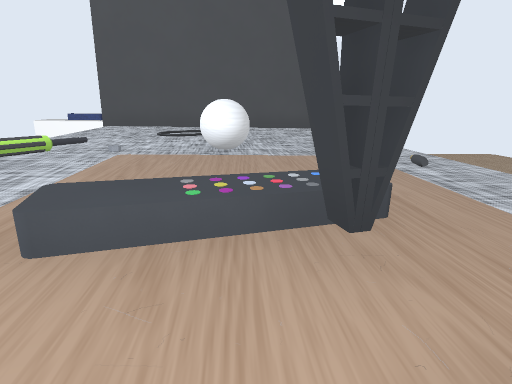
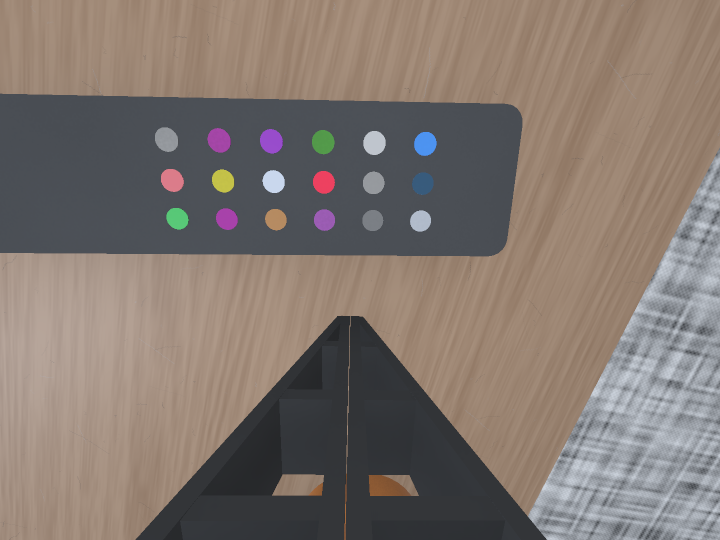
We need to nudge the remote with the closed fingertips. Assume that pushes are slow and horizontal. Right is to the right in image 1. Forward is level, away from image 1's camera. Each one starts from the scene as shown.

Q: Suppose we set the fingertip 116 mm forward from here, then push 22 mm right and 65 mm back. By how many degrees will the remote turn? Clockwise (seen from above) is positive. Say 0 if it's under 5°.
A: 23

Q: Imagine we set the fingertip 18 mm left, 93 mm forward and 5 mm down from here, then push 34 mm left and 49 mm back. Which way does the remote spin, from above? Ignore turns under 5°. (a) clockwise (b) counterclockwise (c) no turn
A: a

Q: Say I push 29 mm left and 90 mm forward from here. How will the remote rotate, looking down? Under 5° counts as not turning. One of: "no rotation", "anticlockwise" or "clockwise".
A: anticlockwise

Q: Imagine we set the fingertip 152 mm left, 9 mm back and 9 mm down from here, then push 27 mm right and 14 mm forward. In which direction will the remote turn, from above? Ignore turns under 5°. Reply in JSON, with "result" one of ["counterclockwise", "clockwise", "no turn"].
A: {"result": "no turn"}

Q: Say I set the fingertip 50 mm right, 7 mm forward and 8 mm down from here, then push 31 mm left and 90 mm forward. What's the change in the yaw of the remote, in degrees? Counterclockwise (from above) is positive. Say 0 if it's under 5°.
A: 28

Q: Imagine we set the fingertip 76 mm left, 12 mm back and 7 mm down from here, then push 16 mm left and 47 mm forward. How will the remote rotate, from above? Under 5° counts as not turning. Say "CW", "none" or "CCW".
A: CW

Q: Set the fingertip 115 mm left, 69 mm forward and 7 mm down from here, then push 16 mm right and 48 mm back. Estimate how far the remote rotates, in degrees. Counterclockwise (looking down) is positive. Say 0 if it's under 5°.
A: 20

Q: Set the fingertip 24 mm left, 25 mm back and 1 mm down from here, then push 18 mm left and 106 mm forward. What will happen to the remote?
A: It slides, and turns counterclockwise by about 35° (seen from above).

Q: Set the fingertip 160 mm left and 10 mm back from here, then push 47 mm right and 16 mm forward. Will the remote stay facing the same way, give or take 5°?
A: Yes

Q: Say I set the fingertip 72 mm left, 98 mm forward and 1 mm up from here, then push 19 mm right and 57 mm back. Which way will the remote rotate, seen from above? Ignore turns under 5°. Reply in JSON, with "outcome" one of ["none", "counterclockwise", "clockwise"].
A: {"outcome": "none"}

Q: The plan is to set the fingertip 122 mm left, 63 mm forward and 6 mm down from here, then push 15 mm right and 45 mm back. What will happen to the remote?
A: It slides, and turns counterclockwise by about 20° (seen from above).

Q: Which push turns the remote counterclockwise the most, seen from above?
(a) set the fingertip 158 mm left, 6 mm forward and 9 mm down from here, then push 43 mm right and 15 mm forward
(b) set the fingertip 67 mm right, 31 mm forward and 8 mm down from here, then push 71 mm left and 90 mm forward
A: (b)

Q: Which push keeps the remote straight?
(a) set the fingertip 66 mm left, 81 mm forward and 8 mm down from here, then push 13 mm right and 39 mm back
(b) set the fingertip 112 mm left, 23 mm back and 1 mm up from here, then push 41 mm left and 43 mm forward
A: (a)
